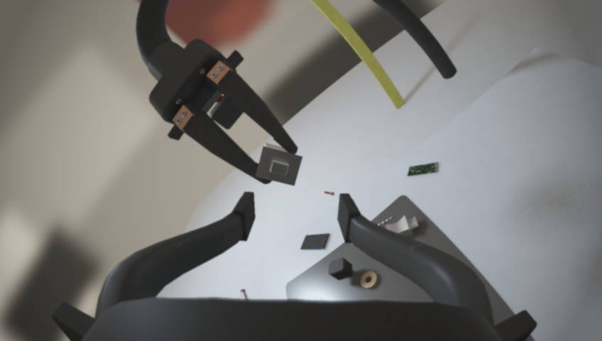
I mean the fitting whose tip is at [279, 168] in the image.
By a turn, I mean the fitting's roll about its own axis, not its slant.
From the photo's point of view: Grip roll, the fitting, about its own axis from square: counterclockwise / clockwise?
Counterclockwise

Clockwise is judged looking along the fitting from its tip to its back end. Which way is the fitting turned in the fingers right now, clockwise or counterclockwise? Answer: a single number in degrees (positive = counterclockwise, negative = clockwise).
26

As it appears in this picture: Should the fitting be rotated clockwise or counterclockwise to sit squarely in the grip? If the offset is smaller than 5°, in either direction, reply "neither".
Clockwise

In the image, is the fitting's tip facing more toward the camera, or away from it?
Toward
